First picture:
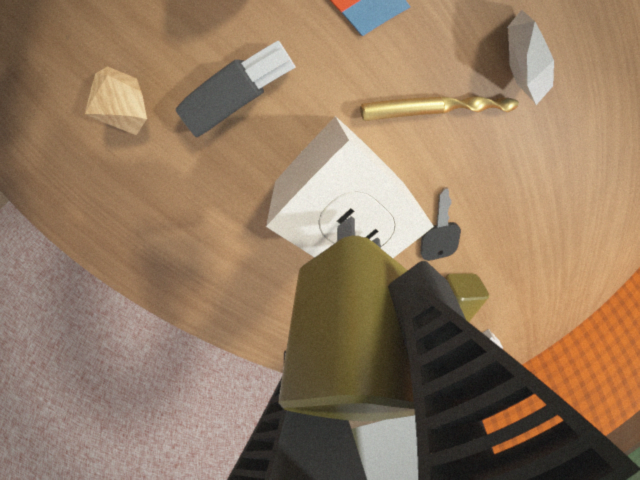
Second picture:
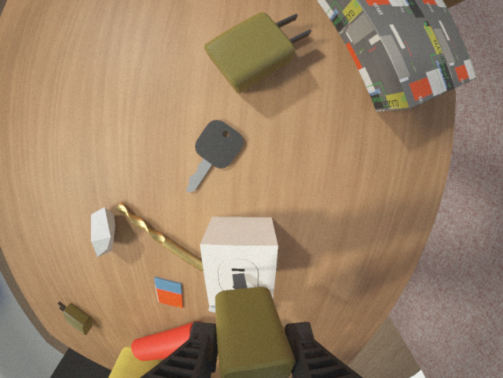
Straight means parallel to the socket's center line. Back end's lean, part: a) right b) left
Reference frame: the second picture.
a

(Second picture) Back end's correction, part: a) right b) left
b
